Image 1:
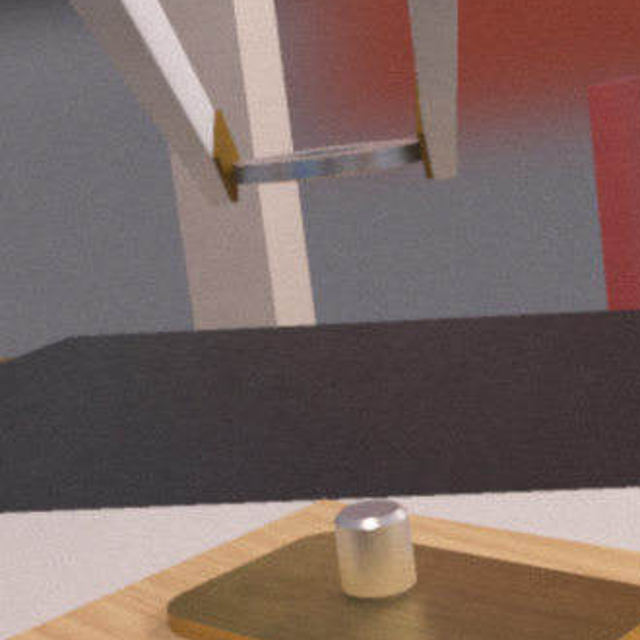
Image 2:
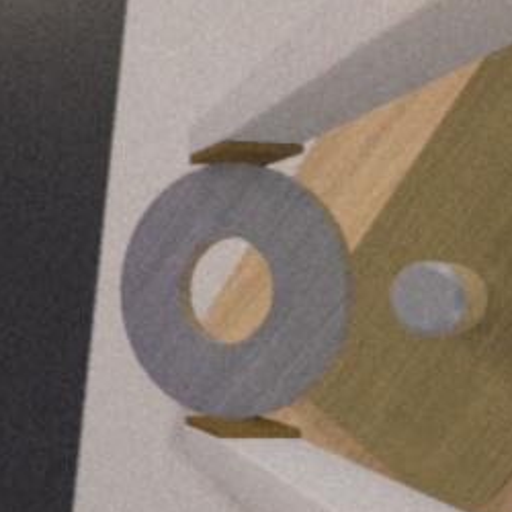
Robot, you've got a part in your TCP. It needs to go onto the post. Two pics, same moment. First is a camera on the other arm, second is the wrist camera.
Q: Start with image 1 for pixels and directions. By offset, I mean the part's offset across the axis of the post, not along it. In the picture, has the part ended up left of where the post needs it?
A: No

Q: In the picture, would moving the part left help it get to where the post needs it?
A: Yes

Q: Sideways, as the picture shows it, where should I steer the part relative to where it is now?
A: Further left

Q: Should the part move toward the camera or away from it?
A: toward
